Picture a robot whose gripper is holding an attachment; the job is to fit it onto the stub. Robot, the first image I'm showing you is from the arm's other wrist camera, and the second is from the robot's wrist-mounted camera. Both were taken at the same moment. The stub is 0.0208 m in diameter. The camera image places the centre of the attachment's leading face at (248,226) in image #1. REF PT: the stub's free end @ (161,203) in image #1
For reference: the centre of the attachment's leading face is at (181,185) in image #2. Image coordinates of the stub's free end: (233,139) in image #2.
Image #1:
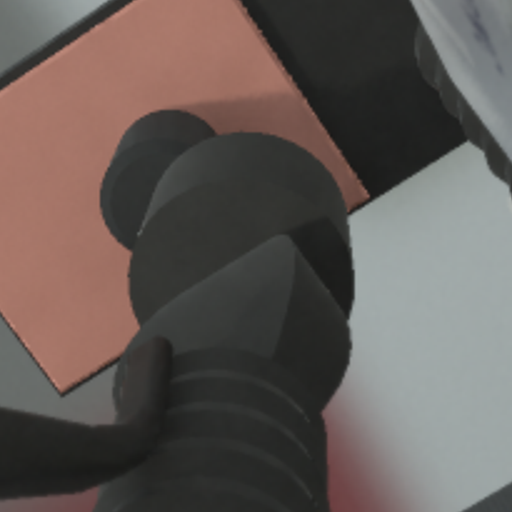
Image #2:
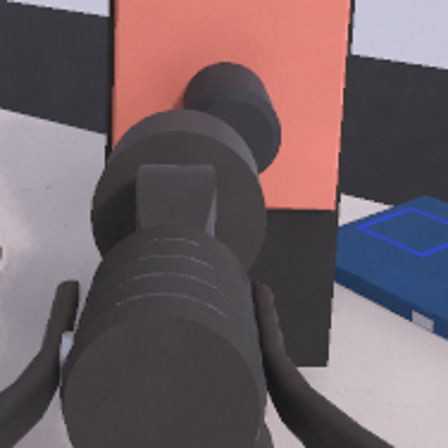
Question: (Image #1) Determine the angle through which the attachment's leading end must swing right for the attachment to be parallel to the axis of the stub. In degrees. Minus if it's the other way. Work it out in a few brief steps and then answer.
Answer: Leading end at (248,226)
50 mm back along its center line: (228,388)
If it were straight, that would be at (254,354)
The difference has a component of 22.8 px left
At about 8.5 px/mm, that's 22.8 / 8.5 = 2.7 mm
Its back end leans asin(2.7 / 50) = 3° that way, so its leading end points right
=> -3
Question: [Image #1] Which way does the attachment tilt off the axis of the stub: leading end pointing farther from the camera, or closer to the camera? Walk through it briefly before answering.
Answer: Leading end at (248,226)
50 mm back along its center line: (228,388)
If it were straight, that would be at (254,354)
The difference has a component of 36.7 px farther from the camera
At about 7.96 px/mm, that's 36.7 / 7.96 = 4.6 mm
Its back end leans asin(4.6 / 50) = 5° that way, so its leading end points closer to the camera
=> Closer
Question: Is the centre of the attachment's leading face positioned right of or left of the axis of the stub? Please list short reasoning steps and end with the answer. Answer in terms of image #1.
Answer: Leading end at (248,226), stub at (161,203)
Gap along the axis ≈ 1.9 mm
Pushed straight on, it lands at (247,223)
Its miss has a component of 87.4 px right
Scale that way ≈ 6.12 px/mm
Offset = 87.4 / 6.12 = 14.3 mm
=> Right
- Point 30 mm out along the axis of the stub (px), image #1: (148,264)
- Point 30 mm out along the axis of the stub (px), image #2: (245,193)
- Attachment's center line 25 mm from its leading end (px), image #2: (178,222)
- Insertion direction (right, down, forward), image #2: [0.00, -0.19, 0.98]
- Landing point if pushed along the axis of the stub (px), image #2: (181,181)
